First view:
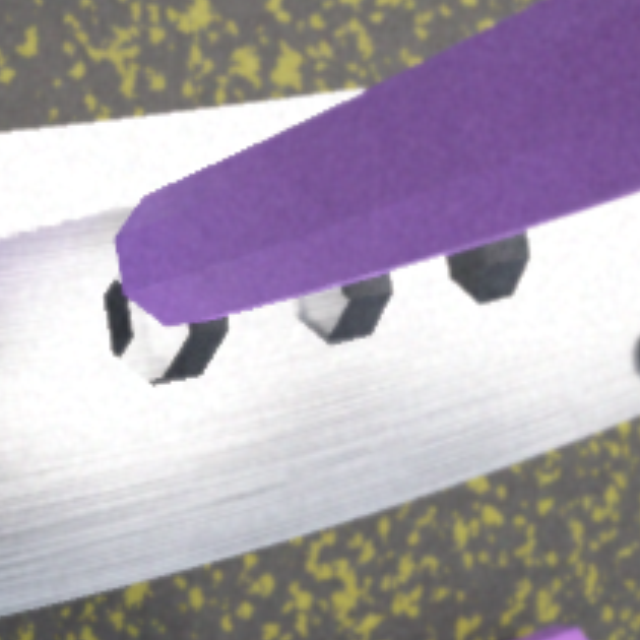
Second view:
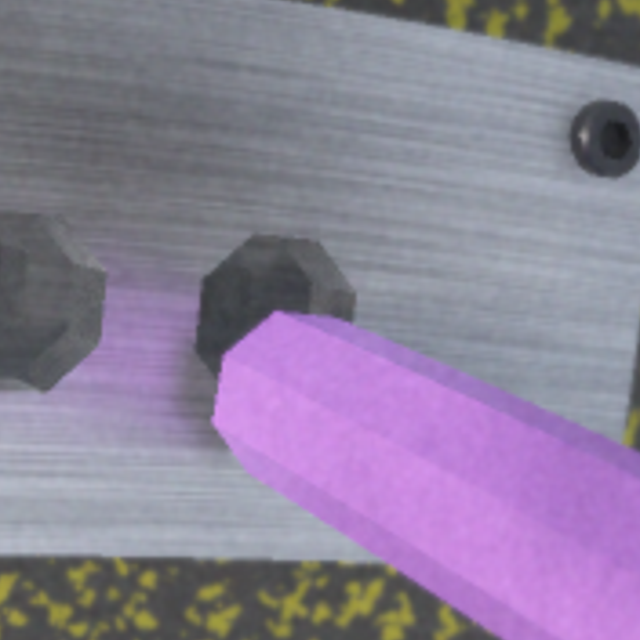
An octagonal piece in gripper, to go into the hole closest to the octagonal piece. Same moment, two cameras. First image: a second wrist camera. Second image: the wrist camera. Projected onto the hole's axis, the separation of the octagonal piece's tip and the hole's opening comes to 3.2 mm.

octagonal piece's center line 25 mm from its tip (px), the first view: (358, 192)
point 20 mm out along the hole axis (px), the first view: (316, 297)
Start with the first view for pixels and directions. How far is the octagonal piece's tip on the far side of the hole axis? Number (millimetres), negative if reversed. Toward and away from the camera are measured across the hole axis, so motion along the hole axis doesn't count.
0
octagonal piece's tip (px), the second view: (292, 395)
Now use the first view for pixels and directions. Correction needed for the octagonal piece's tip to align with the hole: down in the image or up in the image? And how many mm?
down, 4 mm
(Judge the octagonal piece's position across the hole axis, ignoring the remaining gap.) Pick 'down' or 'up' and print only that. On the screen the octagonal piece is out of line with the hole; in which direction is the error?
up
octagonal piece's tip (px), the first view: (179, 257)
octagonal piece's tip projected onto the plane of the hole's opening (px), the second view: (270, 387)
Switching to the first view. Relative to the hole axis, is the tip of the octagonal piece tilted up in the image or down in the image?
down
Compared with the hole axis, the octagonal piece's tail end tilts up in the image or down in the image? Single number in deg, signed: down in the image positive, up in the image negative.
-4
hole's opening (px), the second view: (277, 321)
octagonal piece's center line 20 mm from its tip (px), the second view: (468, 489)
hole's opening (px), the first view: (167, 313)
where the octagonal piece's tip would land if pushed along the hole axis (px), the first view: (159, 260)
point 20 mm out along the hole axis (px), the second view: (437, 369)
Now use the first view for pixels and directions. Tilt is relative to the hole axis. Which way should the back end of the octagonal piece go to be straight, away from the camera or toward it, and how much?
Away from the camera, 3 degrees.
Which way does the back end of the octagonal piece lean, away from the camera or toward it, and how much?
Toward the camera, 3 degrees.
